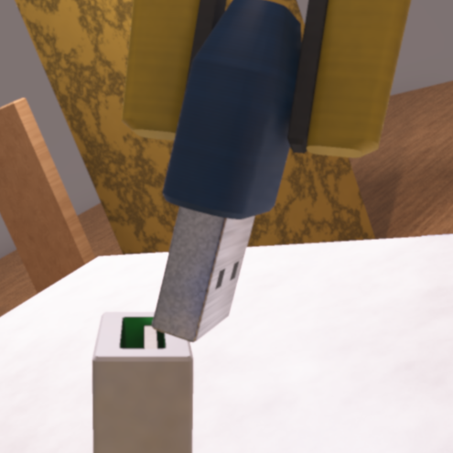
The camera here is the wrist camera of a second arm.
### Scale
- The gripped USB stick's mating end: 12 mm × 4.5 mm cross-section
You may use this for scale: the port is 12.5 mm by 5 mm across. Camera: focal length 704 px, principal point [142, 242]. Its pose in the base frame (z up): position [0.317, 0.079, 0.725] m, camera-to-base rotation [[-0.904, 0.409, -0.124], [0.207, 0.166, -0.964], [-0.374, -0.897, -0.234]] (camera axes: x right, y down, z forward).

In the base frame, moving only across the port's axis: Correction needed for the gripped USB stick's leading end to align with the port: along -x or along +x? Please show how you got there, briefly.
Move right ≈ -5.2 mm, along [-0.90, 0.24, -0.37]
Move to the far side ≈ 10.1 mm, along [-0.22, -0.97, -0.09]
x: -5.2 × -0.9 + 10.1 × -0.22 = 2.5 mm
Answer: +x
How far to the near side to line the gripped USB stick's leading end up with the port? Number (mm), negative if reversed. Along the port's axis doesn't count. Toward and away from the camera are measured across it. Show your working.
Tip at [192, 322], port at [142, 331]
Gap along the axis ≈ 4.0 mm
Pushed straight in, it lands at [191, 361]
Its miss has a component of 29.7 px to the near side
Scale that way ≈ 2.93 px/mm
Offset = 29.7 / 2.93 = 10.1 mm
Answer: -10.1
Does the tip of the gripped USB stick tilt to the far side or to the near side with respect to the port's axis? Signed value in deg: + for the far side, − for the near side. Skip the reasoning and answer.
1
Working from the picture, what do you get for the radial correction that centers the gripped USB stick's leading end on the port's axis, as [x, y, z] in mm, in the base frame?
[2.4, -11.1, 1.0]
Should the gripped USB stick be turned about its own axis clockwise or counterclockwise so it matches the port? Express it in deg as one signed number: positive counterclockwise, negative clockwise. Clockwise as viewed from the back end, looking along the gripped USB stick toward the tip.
22
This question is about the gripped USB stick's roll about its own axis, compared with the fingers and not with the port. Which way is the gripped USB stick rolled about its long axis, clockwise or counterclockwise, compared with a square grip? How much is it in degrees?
clockwise, 3°
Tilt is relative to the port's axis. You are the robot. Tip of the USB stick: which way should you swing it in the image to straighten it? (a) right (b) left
a
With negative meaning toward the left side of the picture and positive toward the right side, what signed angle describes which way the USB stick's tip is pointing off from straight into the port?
-13°
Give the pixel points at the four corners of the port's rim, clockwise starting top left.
[122, 316], [163, 316], [166, 349], [119, 349]
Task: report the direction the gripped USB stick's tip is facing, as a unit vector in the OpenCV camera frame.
[-0.22, 0.96, 0.19]
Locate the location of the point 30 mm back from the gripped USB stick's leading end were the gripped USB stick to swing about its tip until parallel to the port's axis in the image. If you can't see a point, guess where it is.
[196, 5]
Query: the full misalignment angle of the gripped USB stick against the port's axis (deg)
13°
